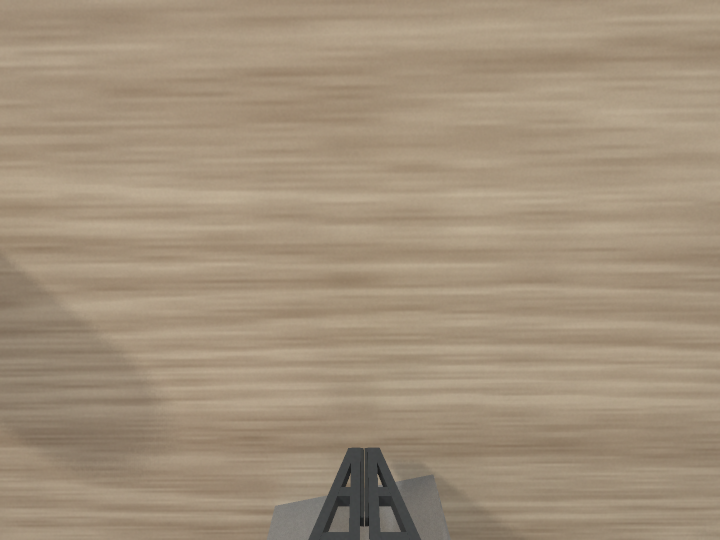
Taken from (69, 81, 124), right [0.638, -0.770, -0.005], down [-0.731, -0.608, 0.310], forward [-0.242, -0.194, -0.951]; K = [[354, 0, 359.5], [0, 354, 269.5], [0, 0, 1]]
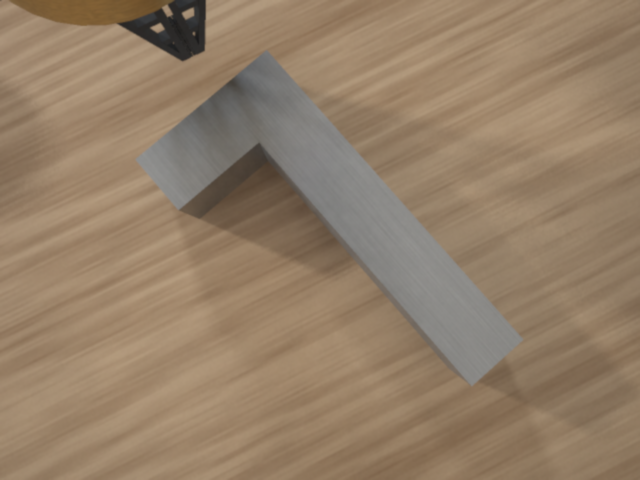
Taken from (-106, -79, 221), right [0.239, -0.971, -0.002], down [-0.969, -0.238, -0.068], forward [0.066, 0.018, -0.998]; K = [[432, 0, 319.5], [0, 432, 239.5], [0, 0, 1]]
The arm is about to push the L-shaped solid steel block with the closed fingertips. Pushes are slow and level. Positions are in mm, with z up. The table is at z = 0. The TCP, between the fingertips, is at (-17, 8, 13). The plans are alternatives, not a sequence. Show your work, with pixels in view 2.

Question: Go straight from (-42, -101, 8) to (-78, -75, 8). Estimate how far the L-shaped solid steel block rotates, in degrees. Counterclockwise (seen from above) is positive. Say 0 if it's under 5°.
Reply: Center of mass: (329, 205)
Path: (393, 155) to (326, 212)
Looking along the push, its line passes 1 mm left of the center of mass.
That leaves almost no lever to turn it.
Answer: 0

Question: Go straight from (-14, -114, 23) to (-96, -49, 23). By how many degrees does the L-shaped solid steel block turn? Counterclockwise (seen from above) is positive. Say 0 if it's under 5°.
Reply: Center of mass: (329, 205)
Path: (439, 95) to (261, 231)
Looking along the push, its line passes 9 mm right of the center of mass.
Pushing on the right turns it counterclockwise.
Answer: 33

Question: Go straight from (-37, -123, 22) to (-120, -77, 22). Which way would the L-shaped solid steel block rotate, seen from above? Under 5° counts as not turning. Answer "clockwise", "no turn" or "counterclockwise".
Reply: Center of mass: (329, 205)
Path: (446, 147) to (309, 298)
Looking along the push, its line passes 23 mm left of the center of mass.
Pushing on the left turns it clockwise.
Answer: clockwise
